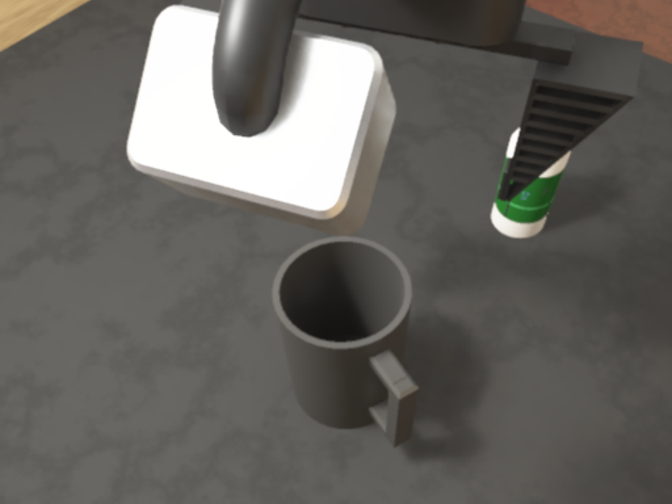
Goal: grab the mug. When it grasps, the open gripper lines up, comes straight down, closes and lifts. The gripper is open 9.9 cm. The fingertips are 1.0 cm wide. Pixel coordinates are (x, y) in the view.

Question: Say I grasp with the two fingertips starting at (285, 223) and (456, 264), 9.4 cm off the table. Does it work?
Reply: No
